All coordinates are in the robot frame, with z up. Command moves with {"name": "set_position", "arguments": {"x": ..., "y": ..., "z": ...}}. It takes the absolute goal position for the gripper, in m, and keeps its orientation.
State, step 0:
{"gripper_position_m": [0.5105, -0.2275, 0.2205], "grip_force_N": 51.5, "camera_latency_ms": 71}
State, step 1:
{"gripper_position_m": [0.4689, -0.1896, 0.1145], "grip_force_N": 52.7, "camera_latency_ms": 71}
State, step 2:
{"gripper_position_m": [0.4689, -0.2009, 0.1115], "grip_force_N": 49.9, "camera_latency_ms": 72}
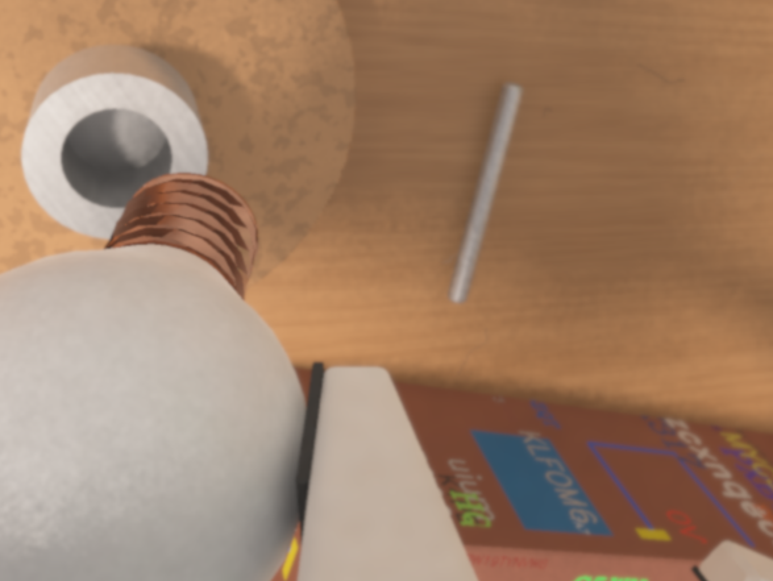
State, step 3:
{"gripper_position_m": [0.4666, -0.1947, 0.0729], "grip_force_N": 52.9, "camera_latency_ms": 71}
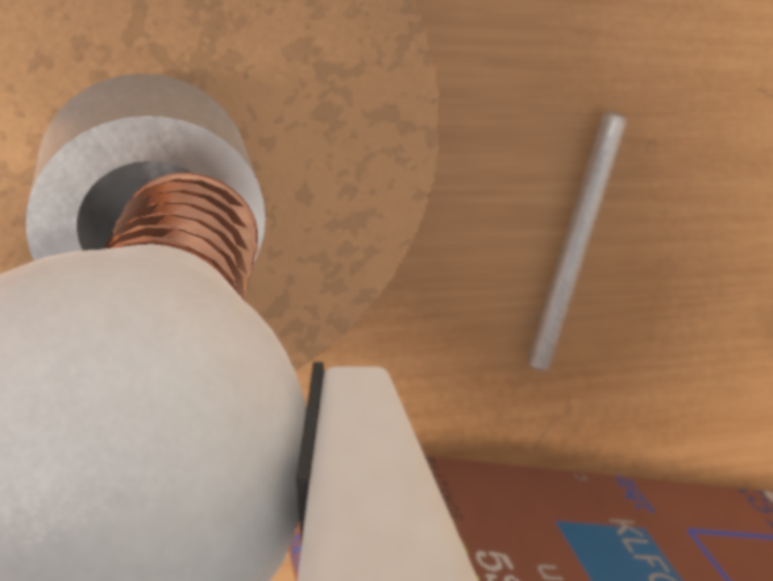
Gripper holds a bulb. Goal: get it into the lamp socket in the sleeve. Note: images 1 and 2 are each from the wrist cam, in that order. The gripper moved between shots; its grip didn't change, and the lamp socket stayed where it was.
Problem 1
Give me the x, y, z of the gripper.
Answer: [0.4666, -0.1947, 0.0729]

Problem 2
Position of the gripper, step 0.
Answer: [0.5105, -0.2275, 0.2205]
